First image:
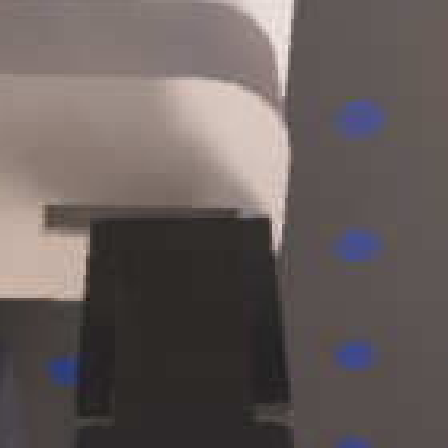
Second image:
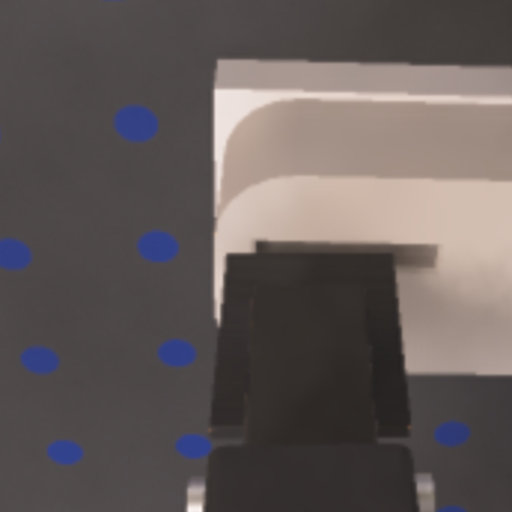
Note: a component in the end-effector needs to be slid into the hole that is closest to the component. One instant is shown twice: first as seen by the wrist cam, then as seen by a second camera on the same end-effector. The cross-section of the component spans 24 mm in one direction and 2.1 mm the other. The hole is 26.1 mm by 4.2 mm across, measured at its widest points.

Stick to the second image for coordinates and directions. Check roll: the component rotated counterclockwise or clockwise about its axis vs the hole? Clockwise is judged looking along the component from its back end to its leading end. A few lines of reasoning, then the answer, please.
Across its leading end, its midline runs from (226, 258) to (393, 257)
Matched to the hole, that would run from (226, 255) to (392, 259)
So it's rolled about 2° counterclockwise
Final answer: counterclockwise
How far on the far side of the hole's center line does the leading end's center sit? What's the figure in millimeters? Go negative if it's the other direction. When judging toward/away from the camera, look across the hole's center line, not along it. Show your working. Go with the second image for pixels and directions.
The second image: leading end at (309, 257), hole at (346, 257)
The first image: leading end at (180, 222), hole at (140, 222)
Let g be the gap along the axis, d the offset away from the second image's camera, and s the offset to the right in the second image
s ≈ -5.4 mm
In the second image it looks -0.2 mm out along the axis: 0.65 g + 0.76 d + 0.02 s = -0.2
In the first image it looks -0.1 mm out along the axis: 0.65 g - 0.76 d + 0.06 s = -0.1
Solving: g = 0.1 mm, d = -0.2 mm
Final answer: -0.2
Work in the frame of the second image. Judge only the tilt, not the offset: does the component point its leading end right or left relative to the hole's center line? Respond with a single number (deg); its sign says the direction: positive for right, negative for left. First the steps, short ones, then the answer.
Leading end at (309, 257)
10 mm back along its center line: (309, 305)
If it were straight, that would be at (309, 305)
The difference has a component of 0.0 px right
At about 7.35 px/mm, that's 0.0 / 7.35 = 0.0 mm
Its back end leans asin(0.0 / 10) = 0° that way
Final answer: 0
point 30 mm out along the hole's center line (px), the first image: (135, 396)
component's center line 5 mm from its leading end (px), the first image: (181, 247)
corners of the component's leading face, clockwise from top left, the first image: (90, 217), (270, 215), (270, 227), (91, 229)
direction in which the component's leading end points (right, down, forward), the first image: [-0.02, -0.54, 0.84]
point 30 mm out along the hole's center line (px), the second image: (354, 419)
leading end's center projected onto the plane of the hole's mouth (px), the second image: (309, 257)
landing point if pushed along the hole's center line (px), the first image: (180, 221)
